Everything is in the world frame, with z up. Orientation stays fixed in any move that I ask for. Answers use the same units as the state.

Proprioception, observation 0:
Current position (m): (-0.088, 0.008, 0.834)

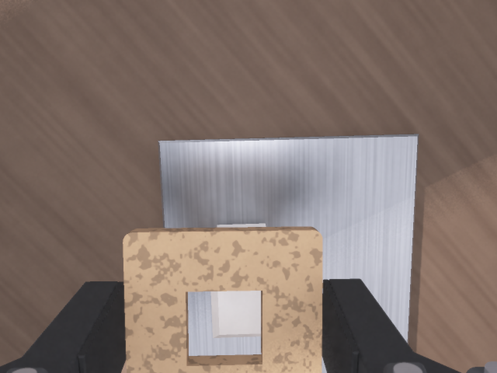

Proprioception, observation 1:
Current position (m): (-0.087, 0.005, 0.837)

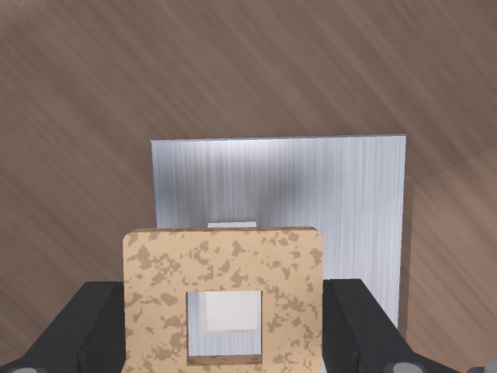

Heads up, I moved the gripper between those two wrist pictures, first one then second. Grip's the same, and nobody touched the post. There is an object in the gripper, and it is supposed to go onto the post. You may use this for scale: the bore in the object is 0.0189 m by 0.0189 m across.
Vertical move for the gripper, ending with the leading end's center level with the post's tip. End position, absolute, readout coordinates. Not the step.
(-0.087, 0.005, 0.829)
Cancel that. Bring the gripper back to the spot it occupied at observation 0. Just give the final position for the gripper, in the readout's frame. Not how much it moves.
(-0.088, 0.008, 0.834)
